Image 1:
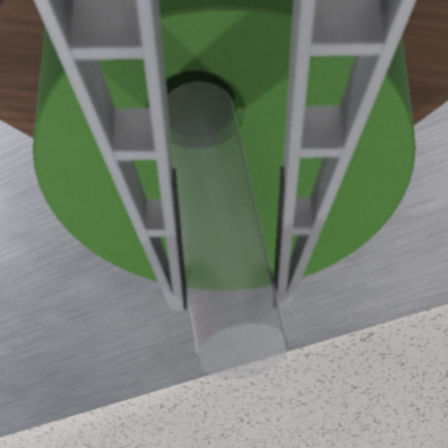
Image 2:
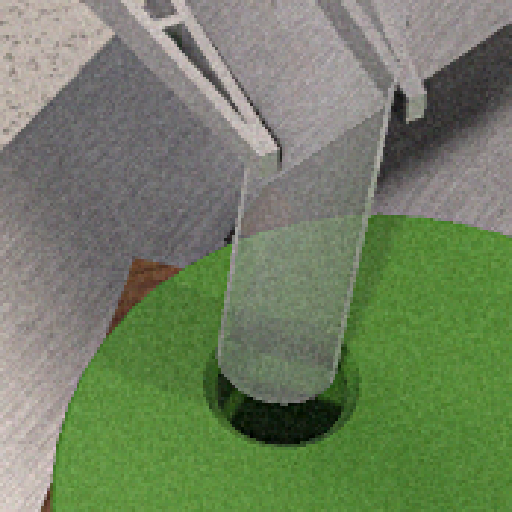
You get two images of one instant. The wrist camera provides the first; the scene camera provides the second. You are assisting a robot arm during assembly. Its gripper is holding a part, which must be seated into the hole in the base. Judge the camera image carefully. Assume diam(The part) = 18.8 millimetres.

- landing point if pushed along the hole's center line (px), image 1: (195, 104)
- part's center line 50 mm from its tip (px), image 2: (320, 124)
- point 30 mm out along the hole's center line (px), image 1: (195, 207)

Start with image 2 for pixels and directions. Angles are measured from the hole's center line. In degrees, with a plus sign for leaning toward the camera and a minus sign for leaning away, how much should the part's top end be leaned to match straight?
+7.3°

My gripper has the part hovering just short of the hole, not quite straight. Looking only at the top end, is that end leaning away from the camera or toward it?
Away from the camera.
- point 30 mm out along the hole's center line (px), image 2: (287, 264)
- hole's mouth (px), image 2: (282, 382)
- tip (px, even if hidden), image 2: (276, 361)
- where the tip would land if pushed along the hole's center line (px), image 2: (276, 372)

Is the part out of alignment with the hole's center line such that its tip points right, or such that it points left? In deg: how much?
left, 5.5°

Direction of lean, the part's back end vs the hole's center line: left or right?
right

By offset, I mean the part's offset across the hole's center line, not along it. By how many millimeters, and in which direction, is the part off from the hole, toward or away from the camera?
2 mm away from the camera

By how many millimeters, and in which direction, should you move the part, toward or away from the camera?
2 mm toward the camera
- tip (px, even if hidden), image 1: (195, 113)
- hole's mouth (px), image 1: (195, 111)
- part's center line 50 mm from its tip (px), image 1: (227, 271)
